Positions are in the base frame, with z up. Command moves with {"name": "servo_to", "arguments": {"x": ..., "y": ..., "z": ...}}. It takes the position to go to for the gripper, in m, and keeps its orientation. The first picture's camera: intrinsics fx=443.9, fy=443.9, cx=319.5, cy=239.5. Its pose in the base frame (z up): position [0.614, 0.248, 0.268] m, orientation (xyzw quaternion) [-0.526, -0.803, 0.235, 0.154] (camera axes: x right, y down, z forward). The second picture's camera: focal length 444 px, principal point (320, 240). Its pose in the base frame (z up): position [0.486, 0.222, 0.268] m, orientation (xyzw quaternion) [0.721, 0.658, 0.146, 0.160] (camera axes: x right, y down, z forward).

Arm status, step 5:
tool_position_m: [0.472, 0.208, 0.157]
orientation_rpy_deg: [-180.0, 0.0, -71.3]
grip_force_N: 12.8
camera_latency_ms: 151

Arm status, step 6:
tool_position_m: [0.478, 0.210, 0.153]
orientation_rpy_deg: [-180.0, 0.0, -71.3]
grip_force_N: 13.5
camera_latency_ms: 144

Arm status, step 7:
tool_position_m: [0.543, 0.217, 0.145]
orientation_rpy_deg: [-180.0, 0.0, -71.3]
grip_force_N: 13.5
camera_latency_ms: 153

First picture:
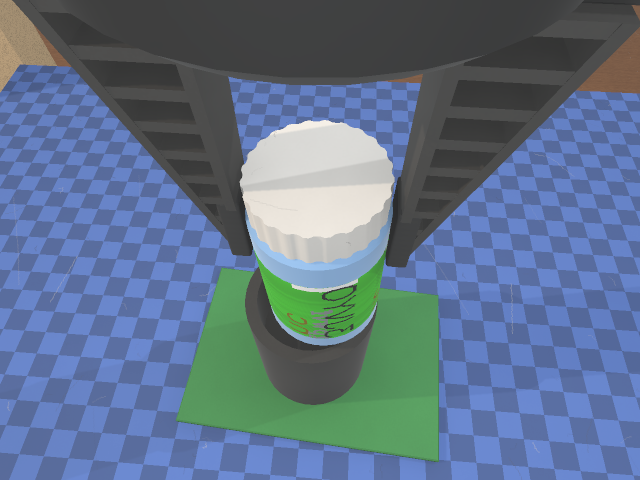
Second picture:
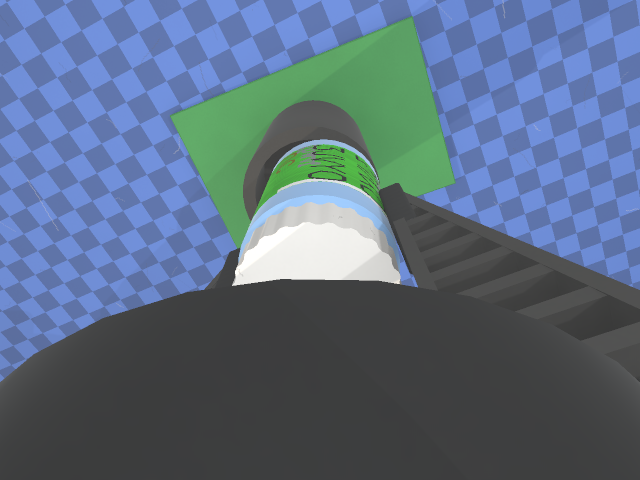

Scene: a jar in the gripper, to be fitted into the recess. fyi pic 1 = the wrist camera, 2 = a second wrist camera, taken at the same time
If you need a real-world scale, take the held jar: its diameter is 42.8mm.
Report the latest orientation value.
[-180.0, 0.0, -71.3]
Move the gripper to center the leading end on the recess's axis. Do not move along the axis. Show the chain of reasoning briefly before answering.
Now at [0.543, 0.217, 0.145]
Move by [0.002, -0.005, 0.000]
x: 0.543 + 0.002 = 0.545
y: 0.217 - 0.005 = 0.212
z: 0.145 + 0.000 = 0.145
So: {"name": "servo_to", "arguments": {"x": 0.545, "y": 0.212, "z": 0.145}}
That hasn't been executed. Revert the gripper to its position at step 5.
{"name": "servo_to", "arguments": {"x": 0.472, "y": 0.208, "z": 0.157}}
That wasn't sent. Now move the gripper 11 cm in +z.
{"name": "servo_to", "arguments": {"x": 0.543, "y": 0.217, "z": 0.255}}
